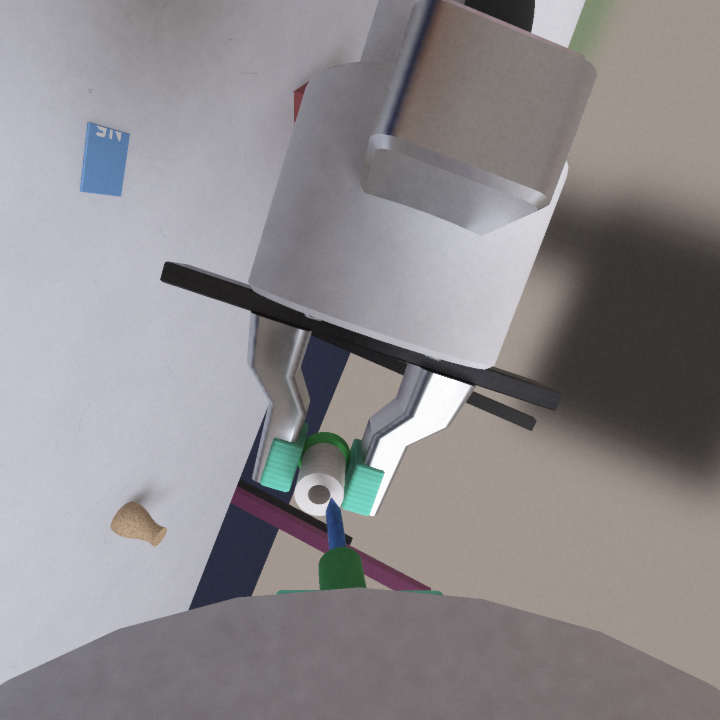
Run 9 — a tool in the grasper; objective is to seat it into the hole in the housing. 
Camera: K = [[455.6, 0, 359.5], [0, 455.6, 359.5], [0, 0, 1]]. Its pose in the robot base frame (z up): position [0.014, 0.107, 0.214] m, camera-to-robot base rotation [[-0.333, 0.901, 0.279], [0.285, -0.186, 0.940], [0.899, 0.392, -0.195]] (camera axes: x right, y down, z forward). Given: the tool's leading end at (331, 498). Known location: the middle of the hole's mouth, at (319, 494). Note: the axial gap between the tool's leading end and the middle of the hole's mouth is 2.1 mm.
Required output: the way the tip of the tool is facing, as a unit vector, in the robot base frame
[0.05, 0.91, -0.41]

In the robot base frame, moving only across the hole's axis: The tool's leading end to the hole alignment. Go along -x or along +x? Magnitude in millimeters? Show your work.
Move right ≈ -3.7 mm, along [-0.20, 0.29, 0.93]
Move to the far side ≈ 0.6 mm, along [0.98, 0.06, 0.19]
x: -3.7 × -0.2 + 0.6 × 0.98 = 1.3 mm
Final answer: 1.3 mm +x

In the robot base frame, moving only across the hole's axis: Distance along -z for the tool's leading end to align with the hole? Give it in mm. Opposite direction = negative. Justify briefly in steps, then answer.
Move right ≈ -3.7 mm, along [-0.20, 0.29, 0.93]
Move to the far side ≈ 0.6 mm, along [0.98, 0.06, 0.19]
z: -3.7 × 0.93 + 0.6 × 0.19 = -3.3 mm
Final answer: 3.3

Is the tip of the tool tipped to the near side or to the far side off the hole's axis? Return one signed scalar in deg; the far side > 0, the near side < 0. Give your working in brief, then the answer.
Tip at (331, 498)
30 mm back along its center line: (341, 576)
If it were straight, that would be at (323, 578)
The difference has a component of 3.1 px to the near side
At about 3.7 px/mm, that's 3.1 / 3.7 = 0.8 mm
Its rear end leans asin(0.8 / 30) = 2° that way, so its tip points to the far side
Final answer: 2

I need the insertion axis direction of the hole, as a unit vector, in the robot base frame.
[0.00, 0.95, -0.30]

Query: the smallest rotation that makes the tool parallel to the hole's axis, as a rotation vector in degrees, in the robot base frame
[7, 1, 3]

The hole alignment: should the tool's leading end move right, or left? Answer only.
left

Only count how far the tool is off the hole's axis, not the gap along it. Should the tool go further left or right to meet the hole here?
left

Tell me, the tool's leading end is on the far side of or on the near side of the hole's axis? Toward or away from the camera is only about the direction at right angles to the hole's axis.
near side
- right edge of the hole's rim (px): (330, 496)
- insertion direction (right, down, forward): [0.00, -0.30, 0.96]
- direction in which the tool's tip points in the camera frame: [-0.13, -0.28, 0.95]
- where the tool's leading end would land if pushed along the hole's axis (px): (331, 494)
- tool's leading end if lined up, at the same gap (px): (318, 499)
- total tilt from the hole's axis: 8°
